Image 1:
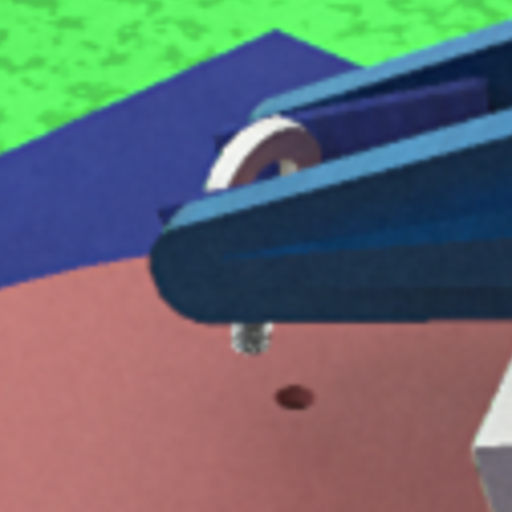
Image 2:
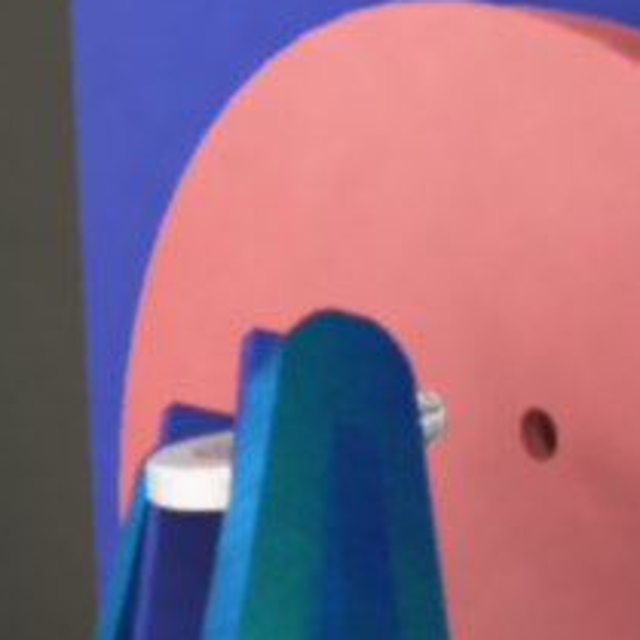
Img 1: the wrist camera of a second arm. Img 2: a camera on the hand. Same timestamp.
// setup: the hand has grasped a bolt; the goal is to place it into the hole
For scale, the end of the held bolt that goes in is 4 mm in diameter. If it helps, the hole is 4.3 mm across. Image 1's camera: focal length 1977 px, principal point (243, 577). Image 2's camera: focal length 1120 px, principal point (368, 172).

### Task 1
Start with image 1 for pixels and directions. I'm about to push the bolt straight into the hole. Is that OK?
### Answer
No. Tilt the bolt's tail end 3 deg to the left, pivoting on its tip. Shift the bolt 4.5 mm to the right and 1.7 mm away from the viewer. Then slide it straight in.
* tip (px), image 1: (250, 344)
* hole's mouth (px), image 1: (294, 397)
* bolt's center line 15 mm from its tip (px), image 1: (259, 212)
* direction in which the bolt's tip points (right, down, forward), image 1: [-0.06, 0.75, 0.66]
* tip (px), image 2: (430, 416)
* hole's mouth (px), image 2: (538, 434)
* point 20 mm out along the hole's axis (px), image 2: (332, 477)
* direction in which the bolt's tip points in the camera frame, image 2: [0.79, -0.06, 0.61]
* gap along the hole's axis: 7.5 mm
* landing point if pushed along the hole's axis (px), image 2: (499, 404)
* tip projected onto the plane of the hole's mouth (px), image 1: (250, 406)
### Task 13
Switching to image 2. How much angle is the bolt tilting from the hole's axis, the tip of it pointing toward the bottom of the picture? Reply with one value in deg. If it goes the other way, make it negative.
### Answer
-3
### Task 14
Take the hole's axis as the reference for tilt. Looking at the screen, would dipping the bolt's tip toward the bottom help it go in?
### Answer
Yes
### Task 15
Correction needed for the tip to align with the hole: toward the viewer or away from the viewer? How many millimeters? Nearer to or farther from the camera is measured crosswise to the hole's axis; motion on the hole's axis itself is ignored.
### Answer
3.8 mm toward
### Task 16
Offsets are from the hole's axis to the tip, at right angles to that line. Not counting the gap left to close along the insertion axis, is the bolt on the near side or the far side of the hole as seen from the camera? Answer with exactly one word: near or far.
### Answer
far
